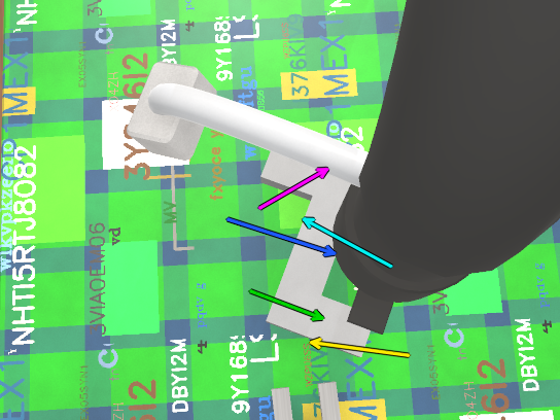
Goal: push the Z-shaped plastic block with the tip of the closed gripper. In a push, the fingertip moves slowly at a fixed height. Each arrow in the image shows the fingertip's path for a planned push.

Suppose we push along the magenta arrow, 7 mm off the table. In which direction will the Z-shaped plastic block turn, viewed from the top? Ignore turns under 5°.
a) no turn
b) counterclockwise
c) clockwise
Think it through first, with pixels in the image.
The push goes from (260, 207) to (326, 169).
In the image, it goes mostly right.
The center of mass is at (316, 246).
The push's line passes above the center of mass.
Pushing right, above the center of mass, turns it clockwise.
Answer: c
